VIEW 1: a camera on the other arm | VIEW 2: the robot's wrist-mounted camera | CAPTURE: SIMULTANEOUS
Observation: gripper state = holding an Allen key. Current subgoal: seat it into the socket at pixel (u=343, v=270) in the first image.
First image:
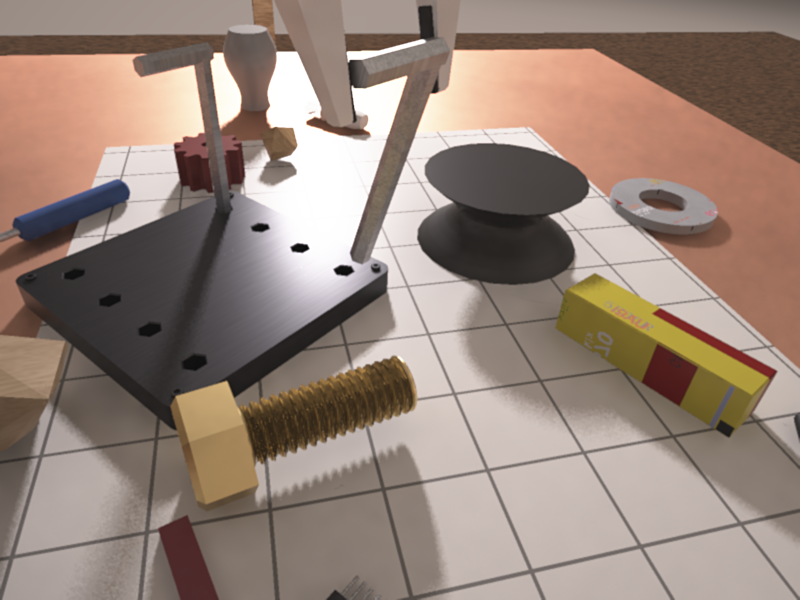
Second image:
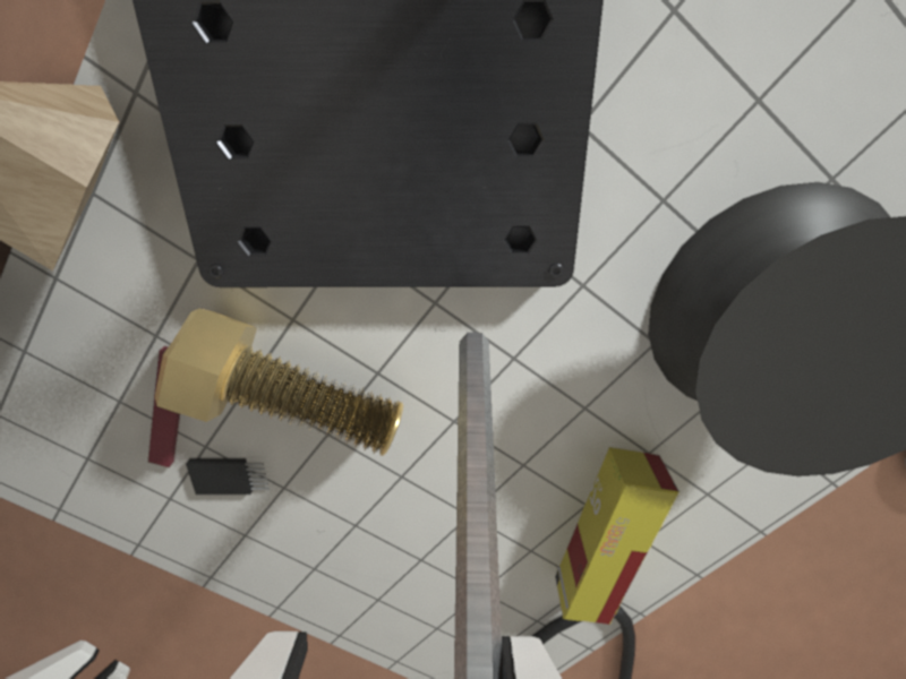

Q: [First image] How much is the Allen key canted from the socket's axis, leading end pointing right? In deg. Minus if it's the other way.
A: -13

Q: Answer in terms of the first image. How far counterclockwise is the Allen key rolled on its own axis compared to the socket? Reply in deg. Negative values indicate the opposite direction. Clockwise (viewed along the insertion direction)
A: -2

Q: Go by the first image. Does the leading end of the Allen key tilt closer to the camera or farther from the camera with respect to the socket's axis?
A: Farther

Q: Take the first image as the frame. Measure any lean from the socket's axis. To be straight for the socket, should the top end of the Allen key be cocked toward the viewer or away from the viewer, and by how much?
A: Away from the viewer, 13°

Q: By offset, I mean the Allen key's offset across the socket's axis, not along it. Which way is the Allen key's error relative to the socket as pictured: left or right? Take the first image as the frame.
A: Right

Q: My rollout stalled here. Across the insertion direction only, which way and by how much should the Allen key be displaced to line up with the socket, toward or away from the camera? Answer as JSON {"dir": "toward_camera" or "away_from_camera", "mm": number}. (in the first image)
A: {"dir": "away_from_camera", "mm": 24}

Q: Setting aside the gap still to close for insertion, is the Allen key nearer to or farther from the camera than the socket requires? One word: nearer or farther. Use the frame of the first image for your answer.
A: nearer
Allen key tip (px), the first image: x=359, y=257
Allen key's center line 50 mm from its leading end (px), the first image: x=396, y=151
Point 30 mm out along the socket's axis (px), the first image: x=343, y=208
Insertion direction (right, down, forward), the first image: [-0.05, 0.80, 0.60]
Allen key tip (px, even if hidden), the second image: x=474, y=340
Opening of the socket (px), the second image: x=520, y=240
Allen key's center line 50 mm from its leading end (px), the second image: x=476, y=520
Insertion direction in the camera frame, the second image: [0.01, -0.46, 0.89]
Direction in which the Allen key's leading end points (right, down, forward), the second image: [0.02, -0.72, 0.70]
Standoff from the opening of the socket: 22 mm
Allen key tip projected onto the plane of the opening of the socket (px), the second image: x=472, y=307
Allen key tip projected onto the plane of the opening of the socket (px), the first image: x=358, y=304
